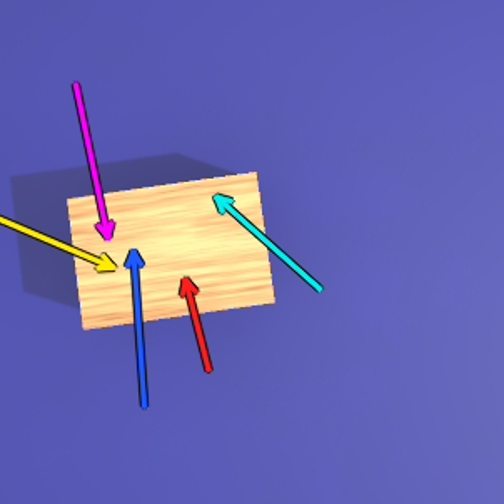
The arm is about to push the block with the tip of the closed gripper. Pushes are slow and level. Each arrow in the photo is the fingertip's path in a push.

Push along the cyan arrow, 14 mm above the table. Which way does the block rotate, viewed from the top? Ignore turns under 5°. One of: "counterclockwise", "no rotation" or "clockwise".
counterclockwise
